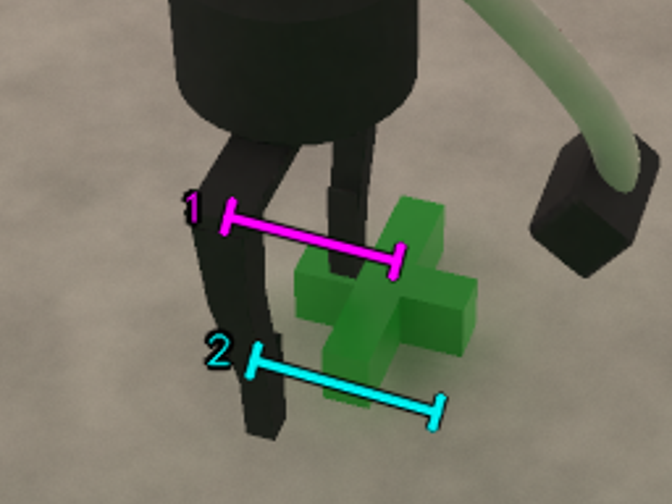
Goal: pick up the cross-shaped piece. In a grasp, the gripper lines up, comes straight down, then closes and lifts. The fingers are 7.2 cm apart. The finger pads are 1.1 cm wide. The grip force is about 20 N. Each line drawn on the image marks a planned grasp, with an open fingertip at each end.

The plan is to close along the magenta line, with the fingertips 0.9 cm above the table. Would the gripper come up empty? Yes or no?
Yes
